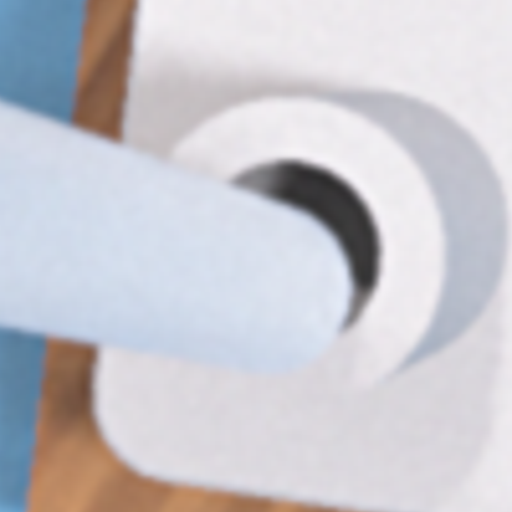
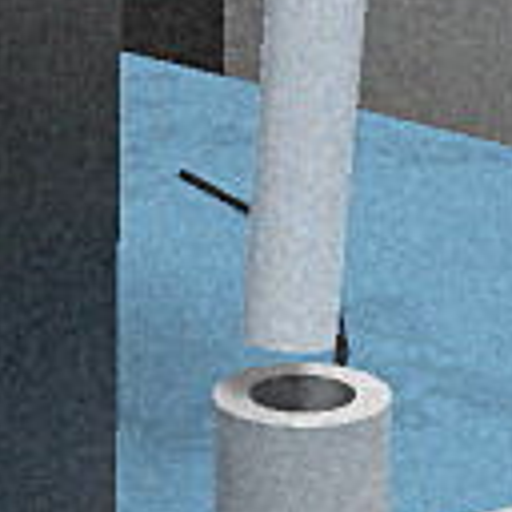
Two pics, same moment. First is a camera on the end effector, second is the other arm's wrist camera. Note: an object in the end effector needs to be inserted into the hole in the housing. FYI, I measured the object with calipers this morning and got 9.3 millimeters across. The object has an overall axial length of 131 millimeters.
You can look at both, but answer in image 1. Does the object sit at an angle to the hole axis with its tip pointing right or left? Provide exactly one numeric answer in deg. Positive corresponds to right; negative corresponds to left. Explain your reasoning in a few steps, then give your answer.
Tip at (266, 289)
30 mm back along its center line: (114, 247)
If it were straight, that would be at (140, 332)
The difference has a component of 28.3 px left
At about 20.66 px/mm, that's 28.3 / 20.66 = 1.4 mm
Its rear end leans asin(1.4 / 30) = 3° that way, so its tip points right
Answer: 3

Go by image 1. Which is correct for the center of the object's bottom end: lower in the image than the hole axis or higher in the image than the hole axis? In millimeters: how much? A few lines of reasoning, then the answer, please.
Tip at (266, 289), hole at (288, 254)
Gap along the axis ≈ 5.7 mm
Pushed straight in, it lands at (286, 282)
Its miss has a component of 28.9 px toward the bottom of the picture
Scale that way ≈ 17.96 px/mm
Offset = 28.9 / 17.96 = 1.6 mm
Answer: Lower, 1.6 mm

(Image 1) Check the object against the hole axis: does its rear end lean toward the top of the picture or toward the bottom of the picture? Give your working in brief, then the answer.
Tip at (266, 289)
30 mm back along its center line: (114, 247)
If it were straight, that would be at (140, 332)
The difference has a component of 84.2 px toward the top of the picture
At about 21.12 px/mm, that's 84.2 / 21.12 = 4.0 mm
Its rear end leans asin(4.0 / 30) = 8° that way, so its tip points toward the bottom of the picture
Answer: Up

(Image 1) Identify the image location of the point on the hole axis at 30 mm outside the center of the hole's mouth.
(169, 290)

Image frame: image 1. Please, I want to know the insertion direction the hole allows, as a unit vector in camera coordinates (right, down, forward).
[0.30, -0.05, 0.95]

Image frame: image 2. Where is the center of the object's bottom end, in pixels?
(287, 341)

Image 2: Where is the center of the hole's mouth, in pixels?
(302, 393)

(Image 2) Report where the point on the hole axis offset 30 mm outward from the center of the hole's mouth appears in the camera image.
(302, 90)

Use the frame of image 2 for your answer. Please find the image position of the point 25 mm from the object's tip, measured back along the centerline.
(309, 81)

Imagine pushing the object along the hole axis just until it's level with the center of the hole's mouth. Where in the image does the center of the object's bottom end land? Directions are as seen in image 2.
(287, 396)

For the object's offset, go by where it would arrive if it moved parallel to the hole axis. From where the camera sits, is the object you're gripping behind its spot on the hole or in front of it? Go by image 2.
In front
